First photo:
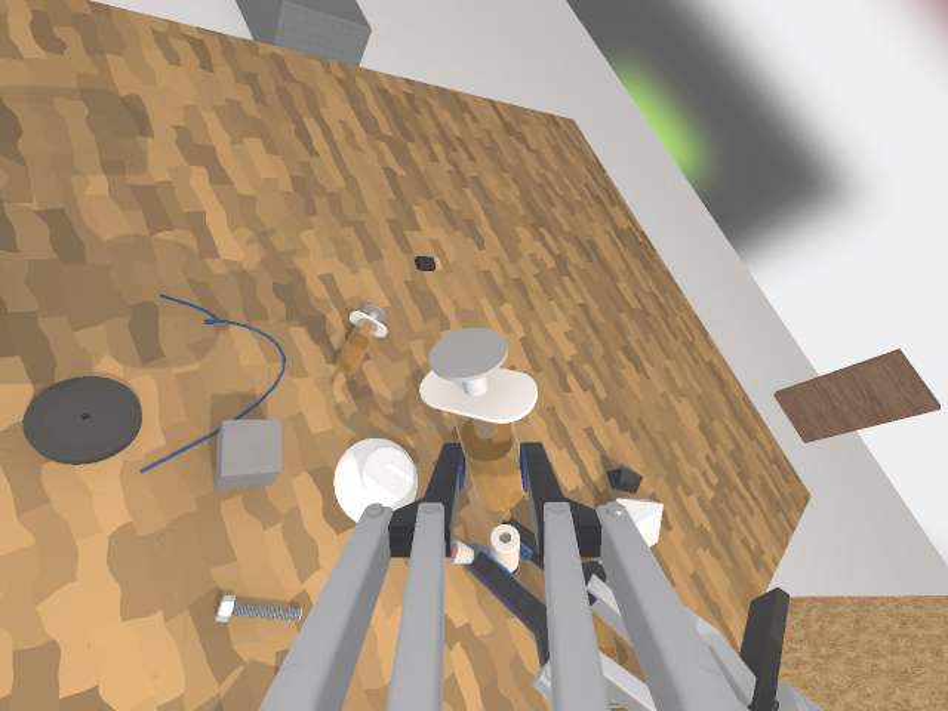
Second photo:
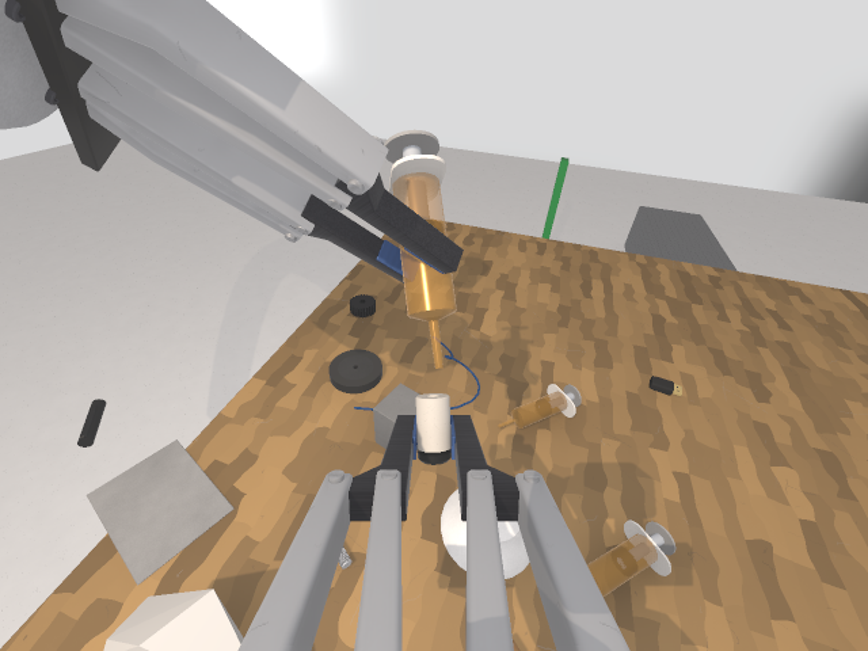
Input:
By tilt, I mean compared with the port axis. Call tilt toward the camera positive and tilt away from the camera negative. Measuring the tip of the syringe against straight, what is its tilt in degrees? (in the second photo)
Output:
+6°
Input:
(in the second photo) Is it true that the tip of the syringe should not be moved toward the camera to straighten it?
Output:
Yes
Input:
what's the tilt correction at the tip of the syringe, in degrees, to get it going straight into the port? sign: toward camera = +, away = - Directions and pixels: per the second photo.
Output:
-6°
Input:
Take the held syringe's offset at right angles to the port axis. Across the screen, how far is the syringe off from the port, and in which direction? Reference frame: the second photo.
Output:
3.1 mm to the right
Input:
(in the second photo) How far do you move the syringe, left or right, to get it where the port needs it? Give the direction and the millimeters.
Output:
3.1 mm left
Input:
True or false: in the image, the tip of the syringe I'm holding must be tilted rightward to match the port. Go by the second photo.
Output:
False
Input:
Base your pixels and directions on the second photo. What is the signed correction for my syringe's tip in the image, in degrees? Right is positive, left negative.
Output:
-5°
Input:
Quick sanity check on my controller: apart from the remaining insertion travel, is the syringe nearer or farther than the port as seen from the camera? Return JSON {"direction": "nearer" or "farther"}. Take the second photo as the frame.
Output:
{"direction": "farther"}
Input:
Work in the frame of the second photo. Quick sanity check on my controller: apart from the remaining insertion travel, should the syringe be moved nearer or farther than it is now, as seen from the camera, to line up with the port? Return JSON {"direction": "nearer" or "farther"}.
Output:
{"direction": "nearer"}
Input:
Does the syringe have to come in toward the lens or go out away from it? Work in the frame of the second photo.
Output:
in
